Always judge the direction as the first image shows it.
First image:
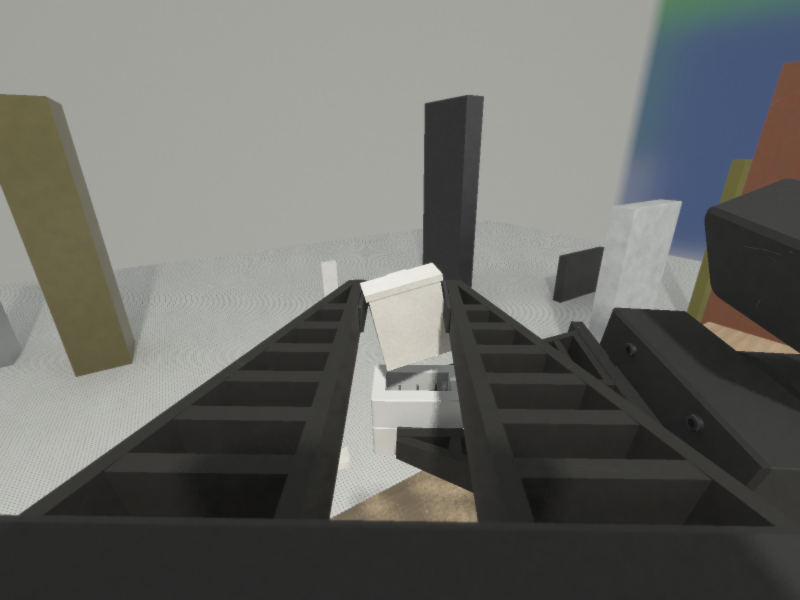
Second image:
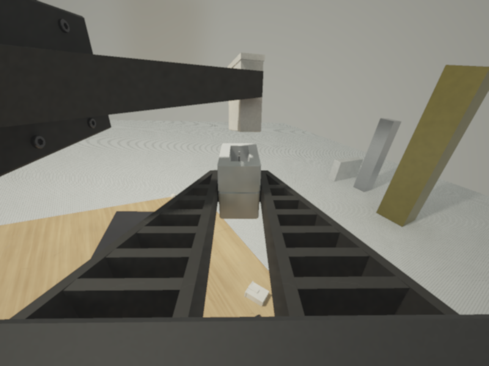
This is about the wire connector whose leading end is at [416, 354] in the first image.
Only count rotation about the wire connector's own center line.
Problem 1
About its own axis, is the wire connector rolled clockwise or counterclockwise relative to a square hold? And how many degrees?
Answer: 15 deg counterclockwise

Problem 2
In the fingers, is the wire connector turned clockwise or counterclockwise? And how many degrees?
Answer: 15 deg counterclockwise
